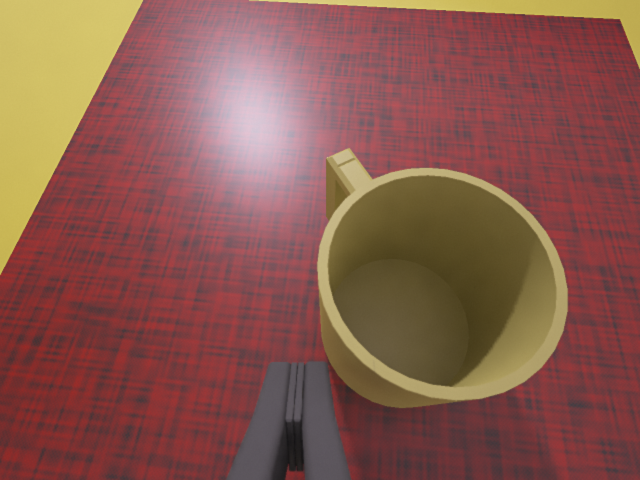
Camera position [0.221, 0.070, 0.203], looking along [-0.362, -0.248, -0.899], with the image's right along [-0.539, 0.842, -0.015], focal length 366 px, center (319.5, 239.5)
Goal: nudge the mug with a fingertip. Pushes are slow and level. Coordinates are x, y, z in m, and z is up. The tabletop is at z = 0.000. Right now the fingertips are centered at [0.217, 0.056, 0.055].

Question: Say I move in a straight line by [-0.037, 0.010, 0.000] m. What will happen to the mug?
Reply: It slides along with almost no turn.

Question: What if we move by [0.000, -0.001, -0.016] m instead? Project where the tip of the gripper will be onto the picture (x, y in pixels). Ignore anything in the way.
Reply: [299, 389]

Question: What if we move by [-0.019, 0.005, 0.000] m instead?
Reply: [337, 349]

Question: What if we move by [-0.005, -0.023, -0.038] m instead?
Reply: [270, 355]
